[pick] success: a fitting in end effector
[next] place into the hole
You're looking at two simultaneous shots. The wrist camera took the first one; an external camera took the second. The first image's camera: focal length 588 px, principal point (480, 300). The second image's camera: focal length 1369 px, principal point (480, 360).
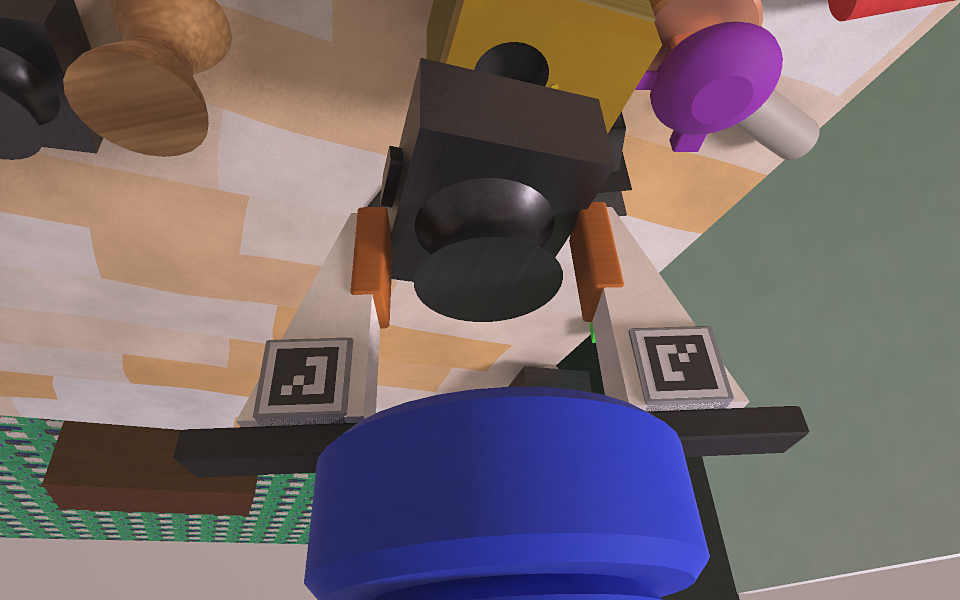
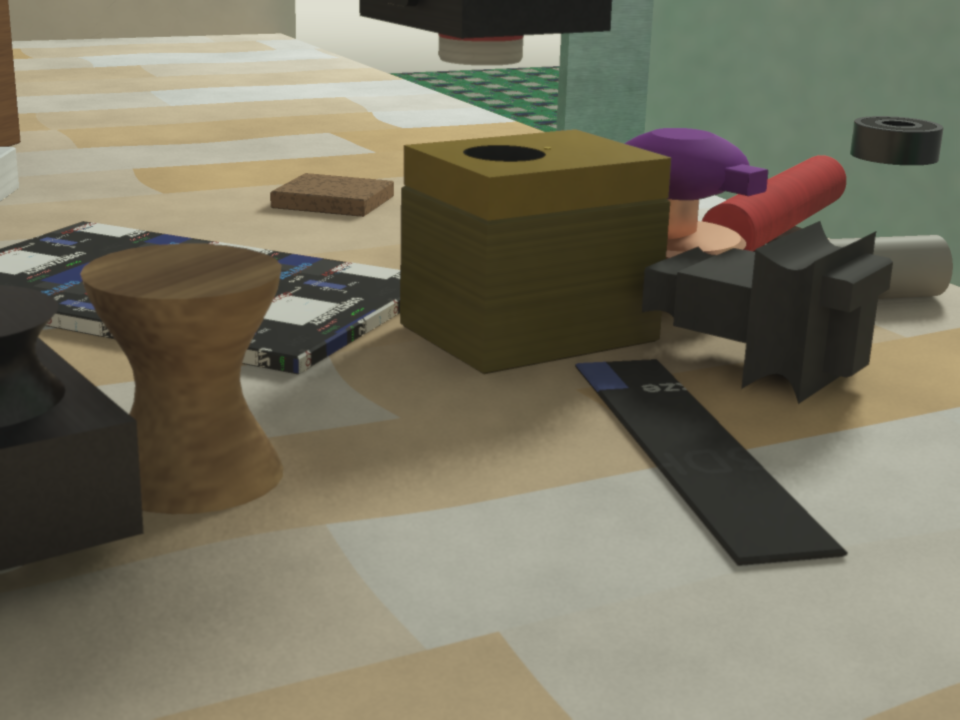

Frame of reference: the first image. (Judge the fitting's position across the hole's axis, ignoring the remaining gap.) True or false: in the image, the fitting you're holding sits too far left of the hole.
True
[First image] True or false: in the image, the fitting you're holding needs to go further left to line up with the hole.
False
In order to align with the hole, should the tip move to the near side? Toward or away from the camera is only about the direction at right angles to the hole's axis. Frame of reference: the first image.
No
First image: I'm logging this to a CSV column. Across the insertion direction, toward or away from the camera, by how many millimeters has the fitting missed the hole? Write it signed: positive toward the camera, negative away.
1.1
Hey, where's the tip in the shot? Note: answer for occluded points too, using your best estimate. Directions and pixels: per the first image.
(478, 137)
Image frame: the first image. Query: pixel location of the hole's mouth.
(511, 76)
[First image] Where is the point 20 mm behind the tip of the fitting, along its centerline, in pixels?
(482, 192)
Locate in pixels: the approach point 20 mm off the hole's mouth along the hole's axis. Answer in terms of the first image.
(516, 122)
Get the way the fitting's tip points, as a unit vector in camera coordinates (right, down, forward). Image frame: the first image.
[-0.05, -0.84, 0.54]
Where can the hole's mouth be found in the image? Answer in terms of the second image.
(504, 153)
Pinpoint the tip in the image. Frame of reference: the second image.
(480, 60)
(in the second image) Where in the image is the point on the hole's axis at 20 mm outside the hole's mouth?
(507, 78)
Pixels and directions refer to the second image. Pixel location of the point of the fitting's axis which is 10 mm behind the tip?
(481, 20)
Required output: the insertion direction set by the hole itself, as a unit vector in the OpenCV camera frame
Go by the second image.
[-0.03, 0.94, 0.34]
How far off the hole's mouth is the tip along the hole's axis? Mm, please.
25.8 mm
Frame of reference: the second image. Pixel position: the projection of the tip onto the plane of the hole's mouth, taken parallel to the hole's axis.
(477, 158)
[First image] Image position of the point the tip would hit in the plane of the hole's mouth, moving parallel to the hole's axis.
(474, 77)
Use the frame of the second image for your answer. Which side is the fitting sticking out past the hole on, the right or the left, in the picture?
left
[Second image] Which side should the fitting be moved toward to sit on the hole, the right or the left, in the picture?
right
